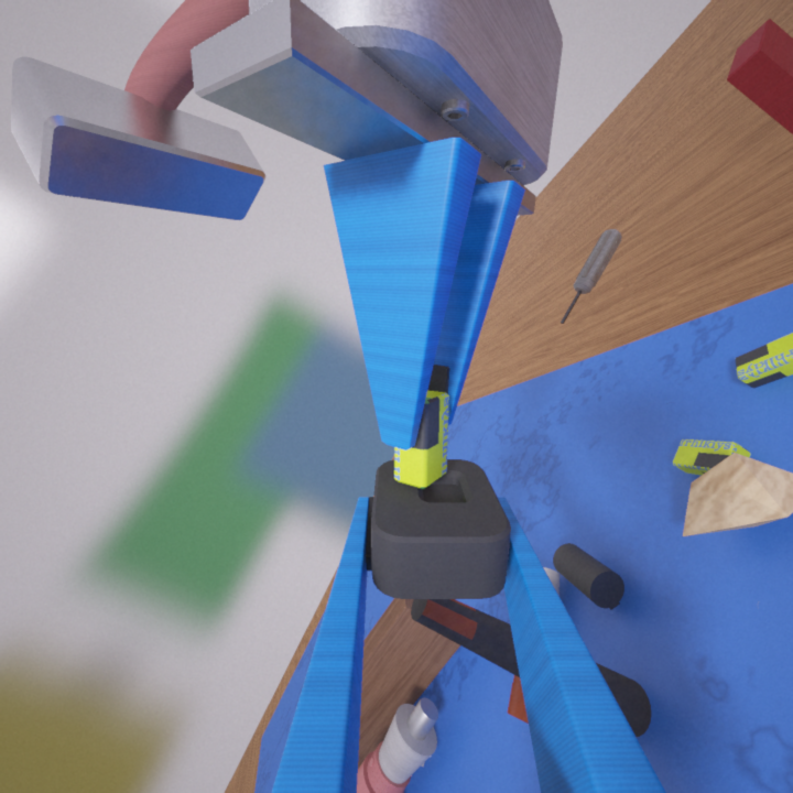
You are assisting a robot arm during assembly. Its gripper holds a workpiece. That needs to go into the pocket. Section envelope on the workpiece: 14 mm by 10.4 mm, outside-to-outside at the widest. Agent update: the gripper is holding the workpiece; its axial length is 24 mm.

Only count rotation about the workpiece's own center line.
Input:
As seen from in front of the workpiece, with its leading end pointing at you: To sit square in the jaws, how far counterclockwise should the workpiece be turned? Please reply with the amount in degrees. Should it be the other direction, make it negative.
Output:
0
